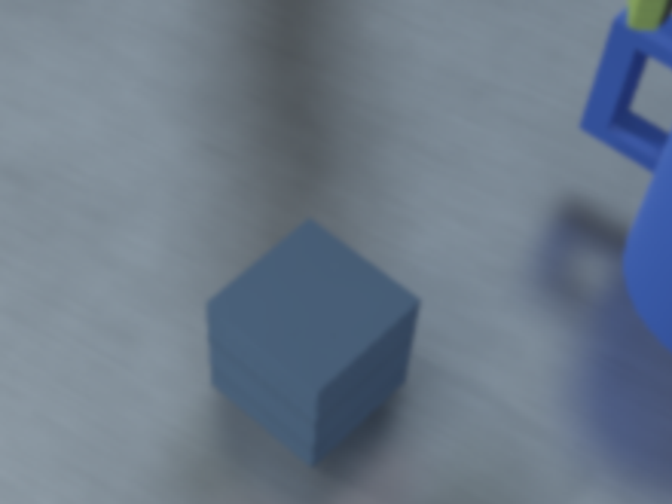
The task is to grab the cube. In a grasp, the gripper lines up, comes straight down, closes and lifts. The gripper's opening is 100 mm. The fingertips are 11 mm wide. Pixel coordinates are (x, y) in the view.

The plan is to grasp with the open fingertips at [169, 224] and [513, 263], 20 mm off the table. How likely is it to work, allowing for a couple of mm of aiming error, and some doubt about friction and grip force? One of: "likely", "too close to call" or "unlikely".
unlikely
